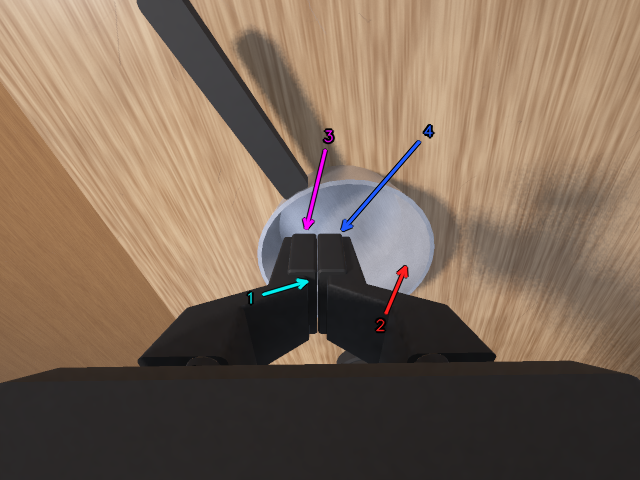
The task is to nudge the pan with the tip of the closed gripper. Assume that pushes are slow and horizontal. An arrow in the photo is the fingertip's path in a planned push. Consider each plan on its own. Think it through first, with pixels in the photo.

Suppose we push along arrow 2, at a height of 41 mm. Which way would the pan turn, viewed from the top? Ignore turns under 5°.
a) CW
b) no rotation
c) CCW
Center of mass: (337, 232)
Path: (386, 312) to (405, 267)
Looking along the push, its line passes 70 mm right of the center of mass.
Pushing on the right turns it counterclockwise.
Answer: c

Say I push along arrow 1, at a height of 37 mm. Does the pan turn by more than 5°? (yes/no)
Center of mass: (337, 232)
Path: (263, 294) to (306, 281)
Looking along the push, its line passes 36 mm right of the center of mass.
Pushing on the right turns it counterclockwise.
Answer: yes
